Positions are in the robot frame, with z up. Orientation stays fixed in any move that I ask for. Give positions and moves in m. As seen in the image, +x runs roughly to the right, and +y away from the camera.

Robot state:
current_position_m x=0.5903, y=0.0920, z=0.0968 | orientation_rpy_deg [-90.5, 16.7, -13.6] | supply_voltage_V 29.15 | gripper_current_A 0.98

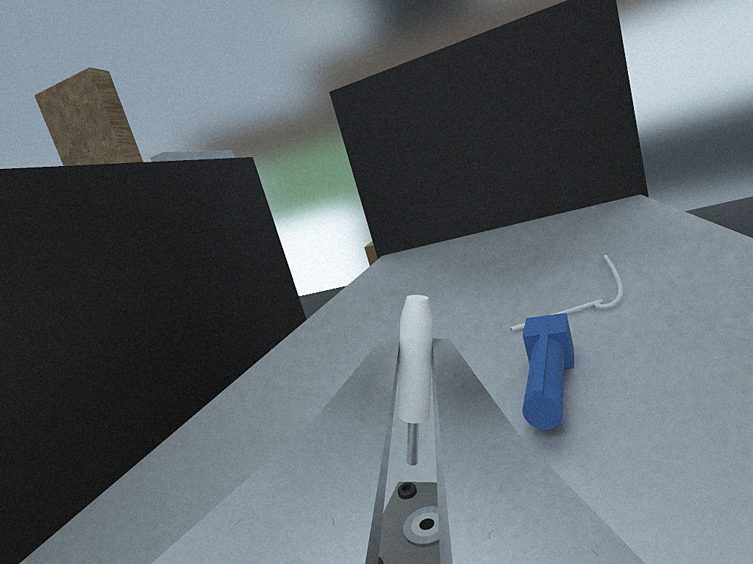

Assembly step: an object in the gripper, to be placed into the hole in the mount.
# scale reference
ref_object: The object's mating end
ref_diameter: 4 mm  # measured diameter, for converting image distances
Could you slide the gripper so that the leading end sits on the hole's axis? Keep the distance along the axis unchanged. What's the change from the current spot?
x=-0.0019, y=-0.0192, z=0.0000
